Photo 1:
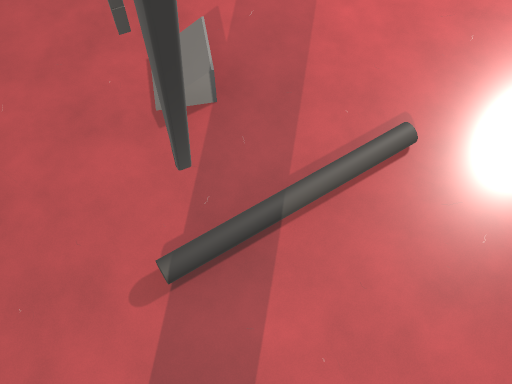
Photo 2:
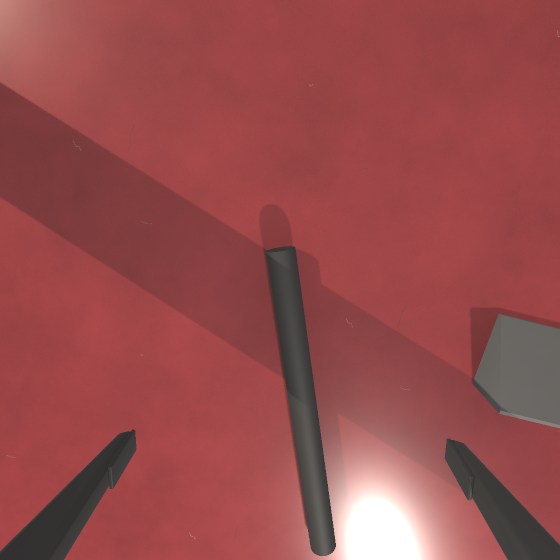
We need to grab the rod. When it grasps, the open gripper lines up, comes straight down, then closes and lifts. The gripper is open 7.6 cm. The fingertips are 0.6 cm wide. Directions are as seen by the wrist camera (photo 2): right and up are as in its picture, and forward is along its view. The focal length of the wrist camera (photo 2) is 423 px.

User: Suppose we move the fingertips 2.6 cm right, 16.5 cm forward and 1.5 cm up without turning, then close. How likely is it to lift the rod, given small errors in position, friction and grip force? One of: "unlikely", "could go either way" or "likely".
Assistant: likely

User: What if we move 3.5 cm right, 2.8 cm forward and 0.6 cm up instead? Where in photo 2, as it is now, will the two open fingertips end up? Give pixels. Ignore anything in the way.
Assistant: (277, 385) and (522, 391)

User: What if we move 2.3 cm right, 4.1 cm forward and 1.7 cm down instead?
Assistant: (244, 443) and (467, 449)
